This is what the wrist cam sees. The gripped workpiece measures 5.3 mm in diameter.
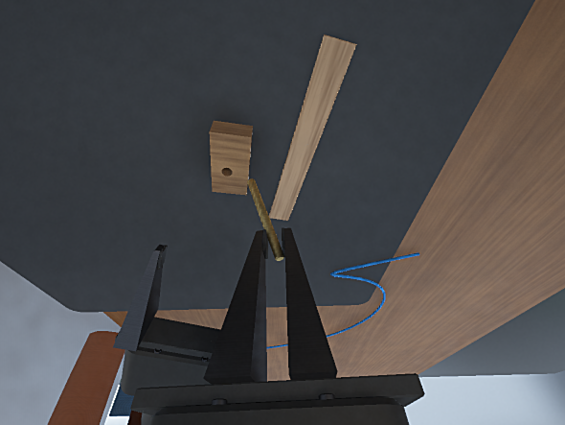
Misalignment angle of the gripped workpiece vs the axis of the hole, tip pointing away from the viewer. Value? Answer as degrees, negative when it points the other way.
-3
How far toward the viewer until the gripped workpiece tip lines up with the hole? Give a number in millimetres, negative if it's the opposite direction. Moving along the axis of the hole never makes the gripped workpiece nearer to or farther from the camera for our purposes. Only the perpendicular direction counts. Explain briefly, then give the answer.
Tip at (250, 180), hole at (226, 172)
Gap along the axis ≈ 5.1 mm
Pushed straight in, it lands at (251, 176)
Its miss has a component of 0.0 px away from the viewer
Scale that way ≈ 1.17 px/mm
Offset = 0.0 / 1.17 = 0.0 mm
So: 0.0
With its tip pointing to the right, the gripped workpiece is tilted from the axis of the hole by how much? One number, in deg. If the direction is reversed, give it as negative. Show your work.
Tip at (250, 180)
50 mm back along its center line: (273, 241)
If it were straight, that would be at (245, 239)
The difference has a component of 29.5 px to the right
At about 1.82 px/mm, that's 29.5 / 1.82 = 16.2 mm
Its back end leans asin(16.2 / 50) = 19° that way, so its tip points to the left
So: -19
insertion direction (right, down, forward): [-0.02, -0.71, 0.71]
